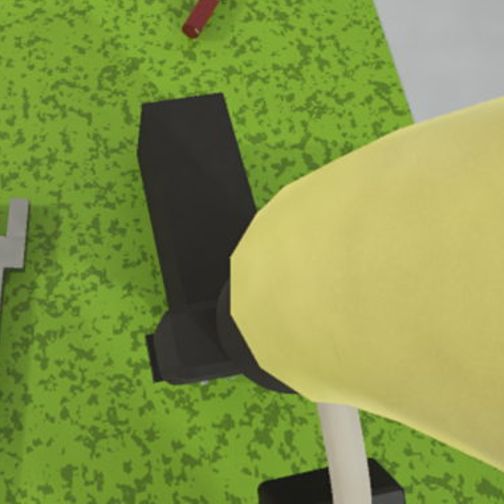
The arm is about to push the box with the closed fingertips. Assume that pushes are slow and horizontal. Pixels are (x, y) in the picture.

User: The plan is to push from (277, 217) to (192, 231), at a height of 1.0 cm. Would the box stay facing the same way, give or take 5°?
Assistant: Yes

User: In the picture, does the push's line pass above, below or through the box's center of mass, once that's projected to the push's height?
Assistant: Through it

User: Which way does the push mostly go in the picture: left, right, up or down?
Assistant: left
